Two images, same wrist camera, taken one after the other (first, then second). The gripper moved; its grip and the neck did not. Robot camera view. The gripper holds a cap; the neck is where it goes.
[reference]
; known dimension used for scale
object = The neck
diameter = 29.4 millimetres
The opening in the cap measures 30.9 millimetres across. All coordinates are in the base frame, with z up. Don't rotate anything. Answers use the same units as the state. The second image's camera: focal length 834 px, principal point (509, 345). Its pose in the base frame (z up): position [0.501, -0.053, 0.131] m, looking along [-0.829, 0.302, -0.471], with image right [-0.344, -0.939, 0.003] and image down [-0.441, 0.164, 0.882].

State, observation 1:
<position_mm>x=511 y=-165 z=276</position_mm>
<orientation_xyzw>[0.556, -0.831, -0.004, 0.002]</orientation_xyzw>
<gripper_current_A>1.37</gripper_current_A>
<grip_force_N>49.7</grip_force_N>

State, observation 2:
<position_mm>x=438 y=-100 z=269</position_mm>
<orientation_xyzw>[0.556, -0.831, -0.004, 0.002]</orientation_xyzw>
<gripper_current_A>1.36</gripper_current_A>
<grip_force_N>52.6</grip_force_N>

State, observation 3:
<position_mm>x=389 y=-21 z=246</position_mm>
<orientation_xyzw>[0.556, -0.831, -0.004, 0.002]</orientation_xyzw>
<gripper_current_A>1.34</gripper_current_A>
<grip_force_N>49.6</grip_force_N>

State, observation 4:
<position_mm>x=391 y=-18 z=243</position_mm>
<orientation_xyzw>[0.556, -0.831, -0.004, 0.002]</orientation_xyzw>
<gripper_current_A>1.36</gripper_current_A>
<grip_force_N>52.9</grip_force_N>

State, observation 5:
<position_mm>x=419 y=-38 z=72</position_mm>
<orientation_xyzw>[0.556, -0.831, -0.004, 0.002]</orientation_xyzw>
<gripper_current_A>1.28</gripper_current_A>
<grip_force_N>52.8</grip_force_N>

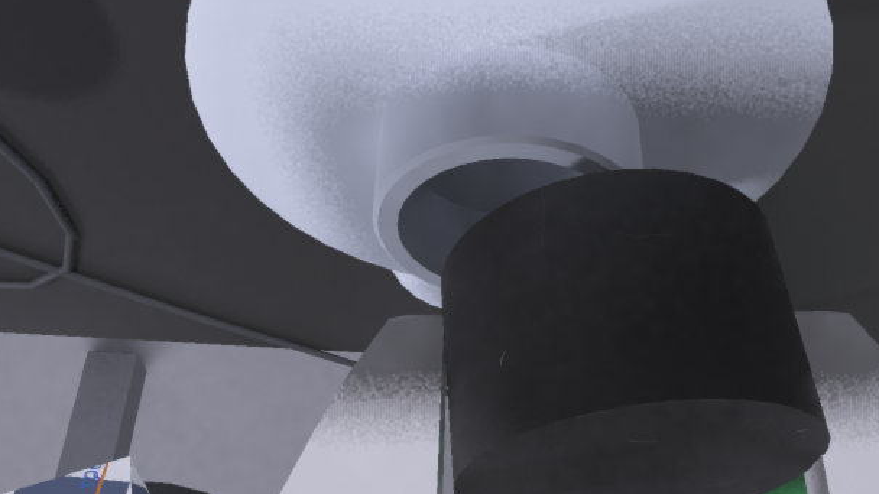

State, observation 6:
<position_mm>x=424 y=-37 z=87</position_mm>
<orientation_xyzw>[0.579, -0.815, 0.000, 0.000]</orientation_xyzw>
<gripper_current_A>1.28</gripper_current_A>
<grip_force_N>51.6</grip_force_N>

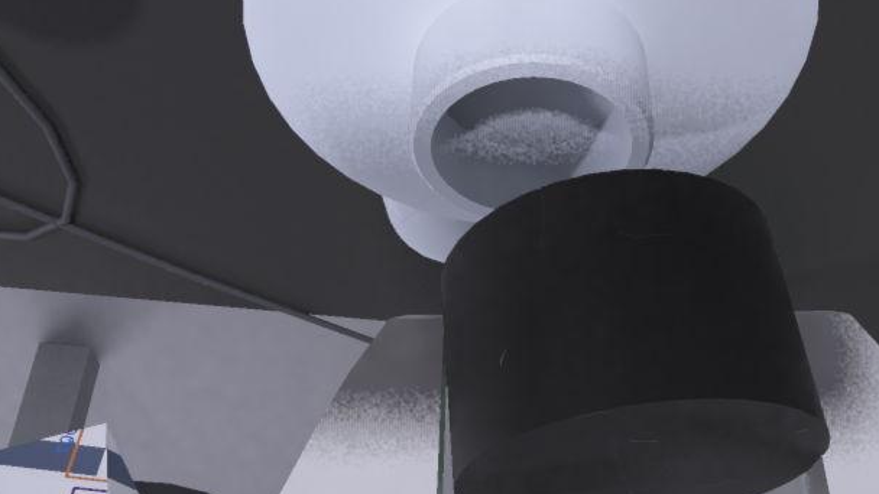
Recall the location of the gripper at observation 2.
x=438 y=-100 z=269
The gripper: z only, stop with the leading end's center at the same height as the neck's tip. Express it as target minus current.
x=0 y=0 z=-18
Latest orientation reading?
[0.579, -0.815, 0.000, 0.000]
